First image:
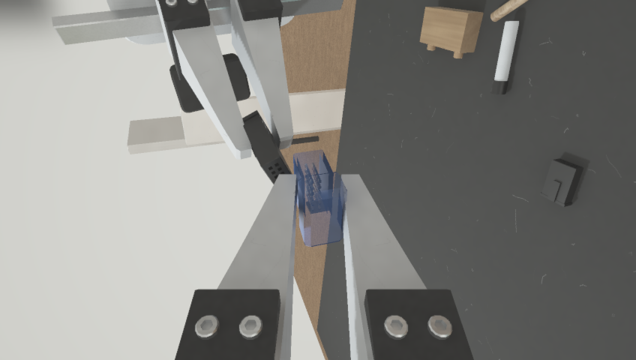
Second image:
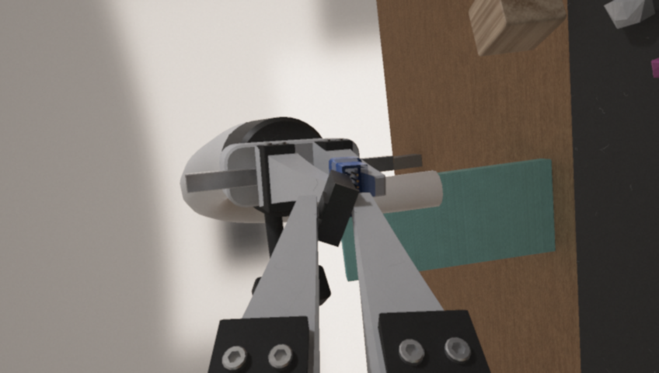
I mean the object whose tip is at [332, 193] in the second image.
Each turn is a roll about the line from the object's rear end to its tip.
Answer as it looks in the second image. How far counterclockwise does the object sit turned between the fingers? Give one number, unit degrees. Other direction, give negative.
-22

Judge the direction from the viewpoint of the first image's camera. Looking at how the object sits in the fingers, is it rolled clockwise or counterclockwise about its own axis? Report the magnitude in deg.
22° counterclockwise

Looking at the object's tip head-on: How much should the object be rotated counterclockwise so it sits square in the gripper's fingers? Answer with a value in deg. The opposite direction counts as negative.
-22
